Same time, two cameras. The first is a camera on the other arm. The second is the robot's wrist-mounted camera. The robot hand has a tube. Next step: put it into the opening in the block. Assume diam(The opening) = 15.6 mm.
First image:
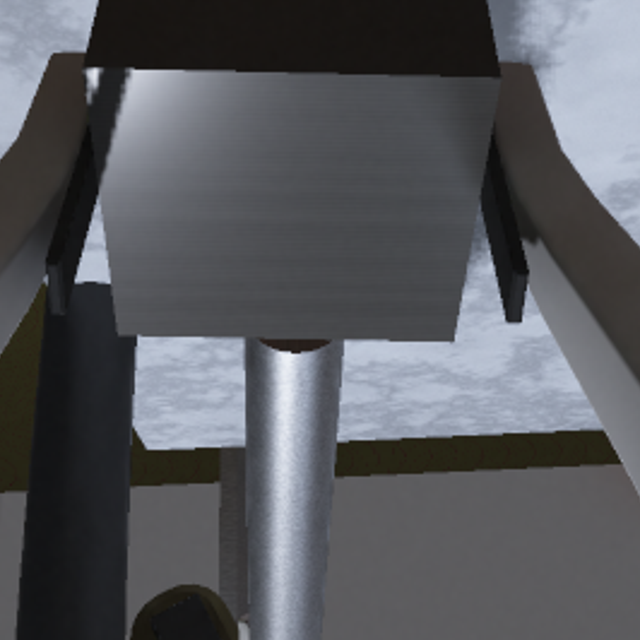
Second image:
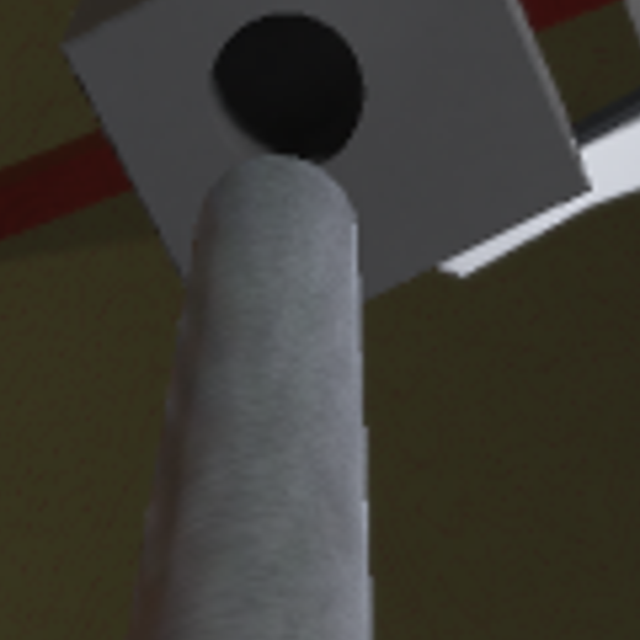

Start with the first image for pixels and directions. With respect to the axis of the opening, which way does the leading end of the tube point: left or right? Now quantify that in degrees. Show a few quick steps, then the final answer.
Leading end at (295, 309)
50 mm back along its center line: (289, 490)
If it were straight, that would be at (289, 490)
The difference has a component of 0.0 px left
At about 5.83 px/mm, that's 0.0 / 5.83 = 0.0 mm
Its tail end leans asin(0.0 / 50) = 0° that way
So: 0 degrees
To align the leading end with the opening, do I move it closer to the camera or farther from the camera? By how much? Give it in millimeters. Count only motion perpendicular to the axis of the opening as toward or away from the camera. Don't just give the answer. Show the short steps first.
The first image: leading end at (295, 309), opening at (256, 182)
The second image: leading end at (276, 237), opening at (286, 94)
Let g be the gap along the axis, d the offset away from the first image's camera, and s the offset to the right in the first image
s ≈ 5.5 mm
In the first image it looks 18.2 mm out along the axis: 0.69 g - 0.73 d + 0.02 s = 18.2
In the second image it looks -0.1 mm across the axis (right is positive): -0.87 d + 0.49 s = -0.1
Solving: g = 29.6 mm, d = 3.2 mm
So: 3.2 mm closer
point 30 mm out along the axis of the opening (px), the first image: (256, 329)
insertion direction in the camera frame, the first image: [0.03, -0.76, -0.65]
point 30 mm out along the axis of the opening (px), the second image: (281, 168)
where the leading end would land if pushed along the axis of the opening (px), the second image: (281, 158)
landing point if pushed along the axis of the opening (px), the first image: (300, 164)
